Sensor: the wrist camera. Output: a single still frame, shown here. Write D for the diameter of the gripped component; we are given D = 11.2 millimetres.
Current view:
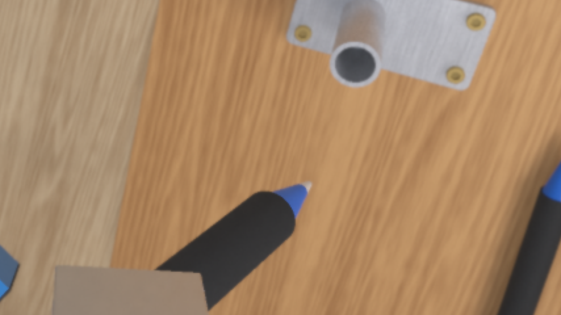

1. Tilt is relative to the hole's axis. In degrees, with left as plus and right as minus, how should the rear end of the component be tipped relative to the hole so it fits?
-17°

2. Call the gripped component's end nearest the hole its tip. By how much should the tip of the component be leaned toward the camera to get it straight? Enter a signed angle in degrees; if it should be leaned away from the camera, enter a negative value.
4°

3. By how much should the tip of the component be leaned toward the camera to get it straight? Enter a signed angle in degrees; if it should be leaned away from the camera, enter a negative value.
4°

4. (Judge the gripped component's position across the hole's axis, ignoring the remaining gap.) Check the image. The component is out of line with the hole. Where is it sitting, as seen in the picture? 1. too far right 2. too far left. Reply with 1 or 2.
2

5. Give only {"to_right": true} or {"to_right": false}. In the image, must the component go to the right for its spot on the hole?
{"to_right": true}

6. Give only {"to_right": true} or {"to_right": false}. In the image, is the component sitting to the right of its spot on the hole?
{"to_right": false}

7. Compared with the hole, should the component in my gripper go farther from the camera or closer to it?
It should go farther from the camera.

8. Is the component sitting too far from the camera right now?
No
